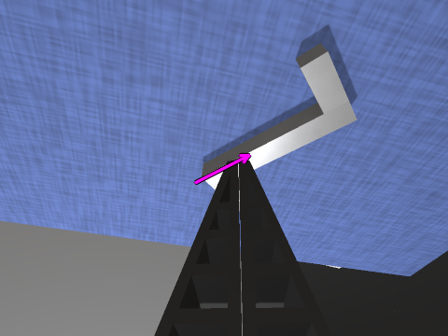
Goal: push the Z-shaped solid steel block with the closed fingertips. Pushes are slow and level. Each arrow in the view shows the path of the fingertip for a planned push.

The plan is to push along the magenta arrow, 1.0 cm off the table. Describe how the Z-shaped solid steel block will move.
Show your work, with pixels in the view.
The push goes from (195, 182) to (248, 155).
In the view, it goes mostly right.
The center of mass is at (271, 144).
The push's line passes through the center of mass.
Pushing right, through the center of mass, slides it with almost no turn.
Answer: It slides along with almost no turn.
